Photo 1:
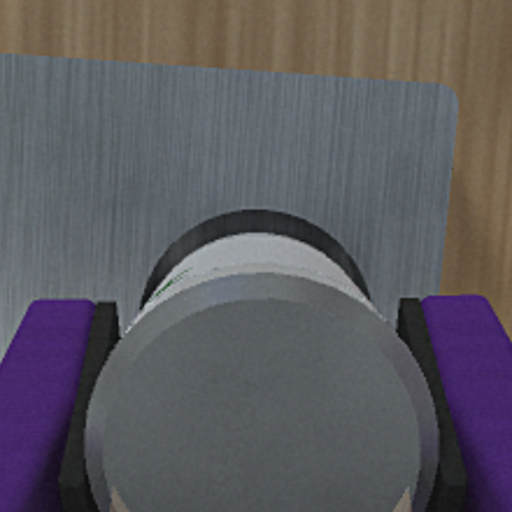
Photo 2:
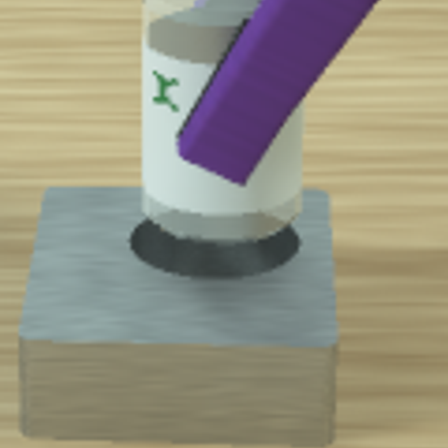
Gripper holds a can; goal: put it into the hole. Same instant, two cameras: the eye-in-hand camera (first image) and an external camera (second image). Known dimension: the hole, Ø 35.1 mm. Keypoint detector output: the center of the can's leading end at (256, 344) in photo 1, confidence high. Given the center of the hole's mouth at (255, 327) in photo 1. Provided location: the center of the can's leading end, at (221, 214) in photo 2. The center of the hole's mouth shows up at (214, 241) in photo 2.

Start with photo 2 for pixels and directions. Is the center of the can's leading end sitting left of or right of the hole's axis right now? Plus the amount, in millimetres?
1.4 mm right
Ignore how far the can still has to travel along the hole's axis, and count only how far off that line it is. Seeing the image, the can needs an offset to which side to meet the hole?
The left
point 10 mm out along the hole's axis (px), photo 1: (256, 340)
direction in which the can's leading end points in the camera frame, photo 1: [0.03, -0.14, 0.99]
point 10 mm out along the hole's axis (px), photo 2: (214, 197)
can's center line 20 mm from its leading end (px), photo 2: (222, 125)
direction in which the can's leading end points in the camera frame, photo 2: [0.07, 0.89, 0.45]
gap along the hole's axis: 6.2 mm
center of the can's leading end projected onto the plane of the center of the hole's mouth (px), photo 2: (220, 240)
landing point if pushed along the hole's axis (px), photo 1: (256, 336)
